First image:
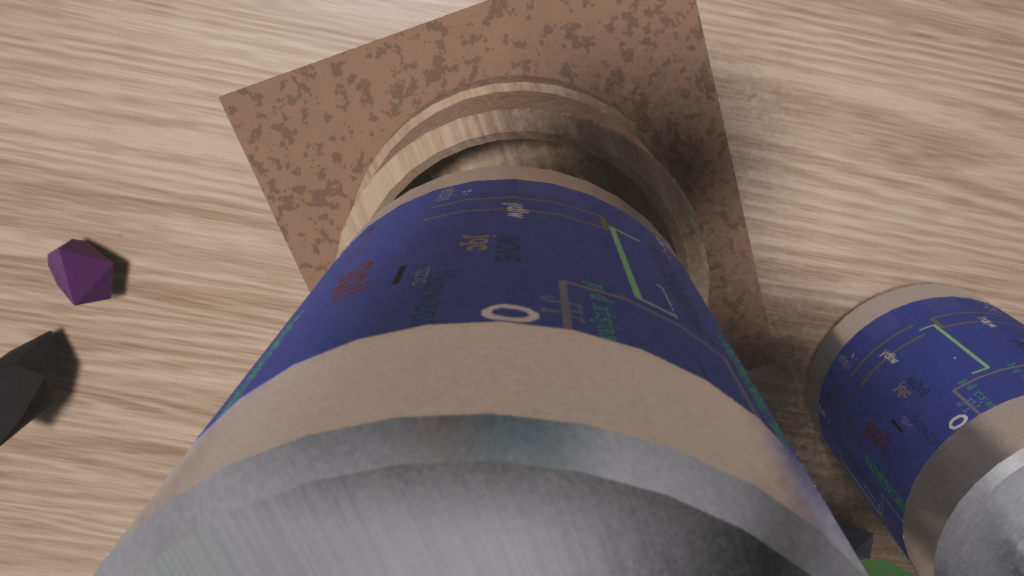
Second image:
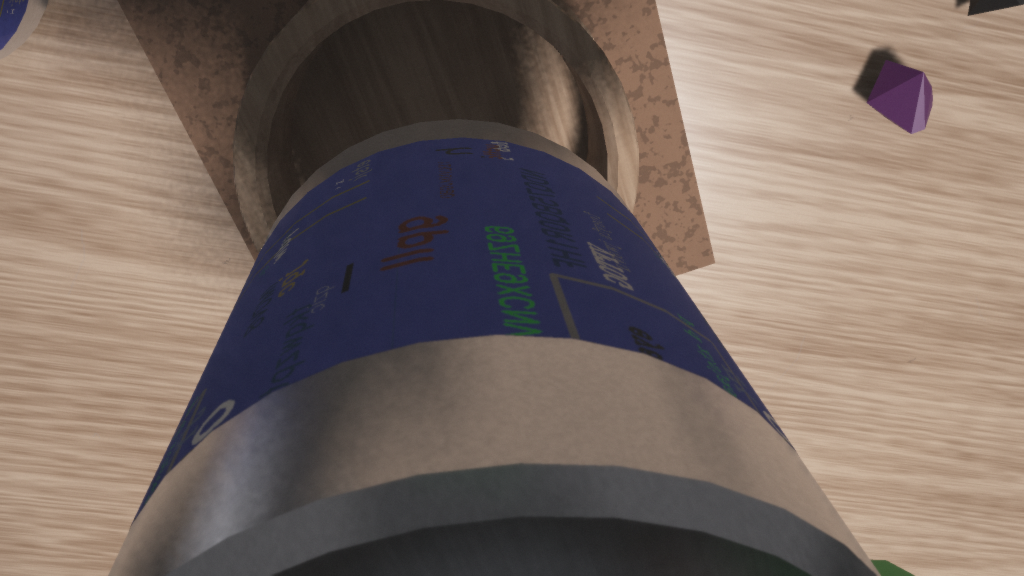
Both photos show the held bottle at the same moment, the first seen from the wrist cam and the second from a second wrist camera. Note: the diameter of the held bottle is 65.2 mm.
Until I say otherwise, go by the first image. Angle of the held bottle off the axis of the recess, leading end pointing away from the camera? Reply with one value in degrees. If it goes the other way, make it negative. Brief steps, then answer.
If it were straight, the held bottle would be seen about 27° from end-on
It's seen about 25° from end-on
Its back end leans 27 - 25 = 2° closer to the camera, so its leading end points farther from the camera
=> 2
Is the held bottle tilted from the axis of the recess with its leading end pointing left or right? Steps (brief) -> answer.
Leading end at (509, 351)
50 mm back along its center line: (497, 542)
If it were straight, that would be at (513, 553)
The difference has a component of 14.8 px left
At about 9.01 px/mm, that's 14.8 / 9.01 = 1.6 mm
Its back end leans asin(1.6 / 50) = 2° that way, so its leading end points right
=> Right
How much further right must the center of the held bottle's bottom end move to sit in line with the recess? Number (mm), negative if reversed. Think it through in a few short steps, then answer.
Leading end at (509, 351), recess at (521, 299)
Gap along the axis ≈ 43.4 mm
Pushed straight in, it lands at (507, 264)
Its miss has a component of 12.9 px left
Scale that way ≈ 4.37 px/mm
Offset = 12.9 / 4.37 = 3.0 mm
=> 3.0
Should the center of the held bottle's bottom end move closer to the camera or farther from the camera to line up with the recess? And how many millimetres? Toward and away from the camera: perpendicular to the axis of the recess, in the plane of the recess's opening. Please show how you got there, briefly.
The first image: leading end at (509, 351), recess at (521, 299)
The second image: leading end at (458, 309), recess at (440, 183)
Let g be the gap along the axis, d the offset away from the first image's camera, and s the offset to the right in the first image
s ≈ -3.0 mm
In the first image it looks 8.7 mm out along the axis: 0.39 g + 0.92 d + 0.02 s = 8.7
In the second image it looks 20.7 mm out along the axis: 0.29 g - 0.95 d + 0.12 s = 20.7
Solving: g = 43.5 mm, d = -8.9 mm
=> Farther, 8.9 mm
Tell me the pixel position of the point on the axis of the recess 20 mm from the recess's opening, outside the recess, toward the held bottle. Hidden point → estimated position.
(524, 337)
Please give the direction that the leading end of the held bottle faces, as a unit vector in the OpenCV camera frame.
[0.02, -0.35, 0.94]
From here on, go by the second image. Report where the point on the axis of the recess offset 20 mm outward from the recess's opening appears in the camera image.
(438, 214)
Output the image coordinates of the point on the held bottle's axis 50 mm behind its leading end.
(478, 525)
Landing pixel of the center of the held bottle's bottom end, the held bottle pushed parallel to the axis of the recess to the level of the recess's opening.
(456, 220)
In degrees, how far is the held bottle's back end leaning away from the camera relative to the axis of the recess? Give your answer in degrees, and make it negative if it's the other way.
2
